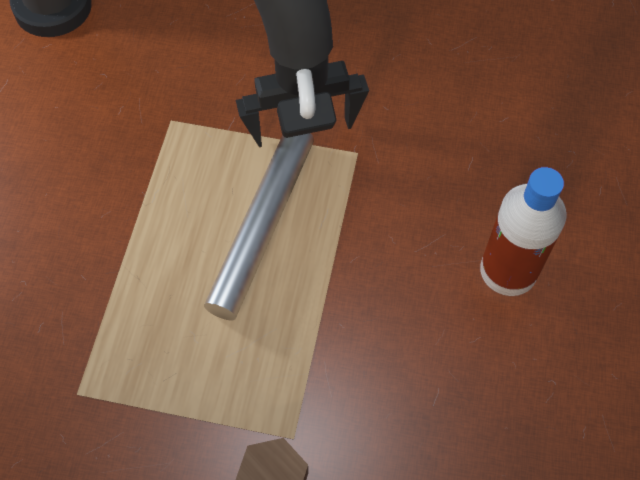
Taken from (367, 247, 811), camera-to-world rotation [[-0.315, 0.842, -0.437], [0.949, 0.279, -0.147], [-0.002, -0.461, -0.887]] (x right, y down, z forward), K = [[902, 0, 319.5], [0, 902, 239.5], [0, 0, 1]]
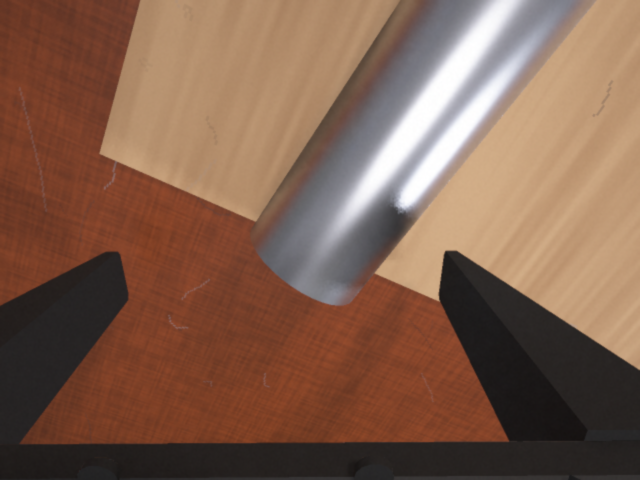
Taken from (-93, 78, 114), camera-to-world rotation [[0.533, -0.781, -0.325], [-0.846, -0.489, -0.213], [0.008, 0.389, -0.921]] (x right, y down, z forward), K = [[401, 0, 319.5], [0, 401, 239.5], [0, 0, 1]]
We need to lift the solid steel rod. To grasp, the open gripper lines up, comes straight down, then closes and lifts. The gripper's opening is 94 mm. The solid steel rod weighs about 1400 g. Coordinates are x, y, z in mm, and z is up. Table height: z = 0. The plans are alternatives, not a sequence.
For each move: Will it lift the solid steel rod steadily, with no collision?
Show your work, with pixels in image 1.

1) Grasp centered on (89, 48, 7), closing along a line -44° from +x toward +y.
Open fingertips: (170, 346) and (259, 303)
Their height above the table: 7 mm
Way in: clear.
The fingers overlap it by 26 mm from their tips.
They only catch its edge, so the first finger pushes it aside.
Answer: No

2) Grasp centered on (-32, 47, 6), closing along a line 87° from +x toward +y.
Open fingertips: (216, 204) and (301, 234)
Their height above the table: 6 mm
Way in: clear.
The fingers overlap it by 27 mm from their tips.
Width at the pads: 32 mm
Once gripped, the pads press on it head-on.
Weight: about 1400 g
Center of mass: (261, 219), 4 mm horizontally from the middle of where it's gripped
The pads can hold that.
Answer: Yes
